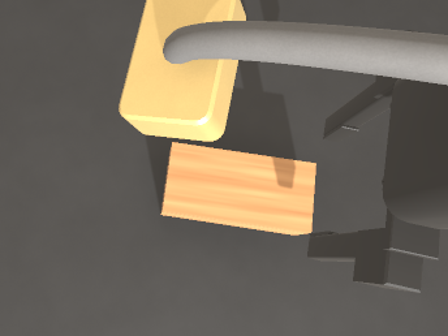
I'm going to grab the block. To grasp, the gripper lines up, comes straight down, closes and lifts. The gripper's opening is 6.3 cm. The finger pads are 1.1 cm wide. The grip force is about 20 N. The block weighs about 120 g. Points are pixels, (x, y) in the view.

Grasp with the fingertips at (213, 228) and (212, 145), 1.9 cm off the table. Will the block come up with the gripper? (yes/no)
yes
